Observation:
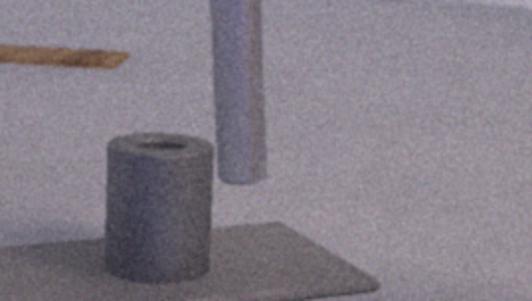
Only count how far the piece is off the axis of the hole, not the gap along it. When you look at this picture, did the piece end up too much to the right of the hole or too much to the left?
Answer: right
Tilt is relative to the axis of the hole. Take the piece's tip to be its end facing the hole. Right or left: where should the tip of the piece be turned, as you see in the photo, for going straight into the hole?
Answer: left
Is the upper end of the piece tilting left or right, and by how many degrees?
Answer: Left, 5 degrees
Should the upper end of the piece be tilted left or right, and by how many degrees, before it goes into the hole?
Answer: Right, 5 degrees
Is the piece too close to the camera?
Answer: Yes.
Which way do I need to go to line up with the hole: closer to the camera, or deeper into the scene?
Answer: Deeper into the scene.
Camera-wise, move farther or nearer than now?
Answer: Farther
